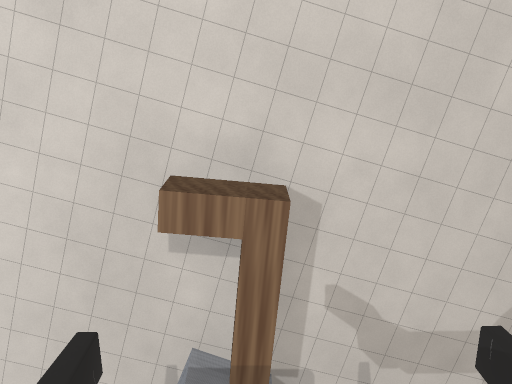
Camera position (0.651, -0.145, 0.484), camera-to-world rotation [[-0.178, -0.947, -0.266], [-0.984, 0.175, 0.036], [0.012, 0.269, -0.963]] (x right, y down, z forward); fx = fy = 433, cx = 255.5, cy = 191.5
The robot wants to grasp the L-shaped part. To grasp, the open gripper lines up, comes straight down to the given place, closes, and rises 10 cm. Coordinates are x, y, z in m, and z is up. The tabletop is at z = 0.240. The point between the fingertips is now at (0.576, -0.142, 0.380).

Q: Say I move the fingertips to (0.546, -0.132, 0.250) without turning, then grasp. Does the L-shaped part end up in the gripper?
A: Yes
